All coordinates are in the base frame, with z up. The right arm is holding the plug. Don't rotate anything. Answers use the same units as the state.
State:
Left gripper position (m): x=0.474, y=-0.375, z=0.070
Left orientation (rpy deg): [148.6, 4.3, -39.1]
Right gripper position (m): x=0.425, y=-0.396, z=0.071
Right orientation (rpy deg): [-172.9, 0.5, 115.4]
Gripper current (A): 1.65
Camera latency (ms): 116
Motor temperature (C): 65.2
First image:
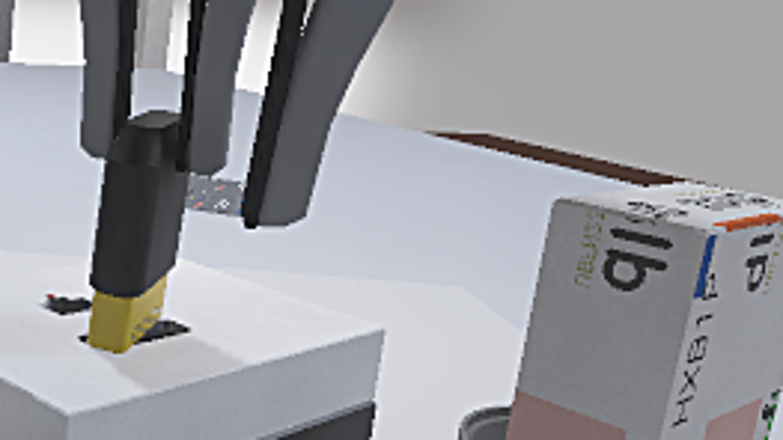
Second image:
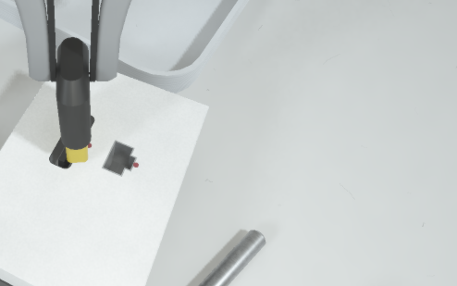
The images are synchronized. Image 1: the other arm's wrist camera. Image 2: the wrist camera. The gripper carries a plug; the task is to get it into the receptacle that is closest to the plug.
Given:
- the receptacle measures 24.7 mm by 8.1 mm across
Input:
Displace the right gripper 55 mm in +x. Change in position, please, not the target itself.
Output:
x=0.055, y=0.000, z=0.000
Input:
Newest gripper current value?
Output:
1.65 A
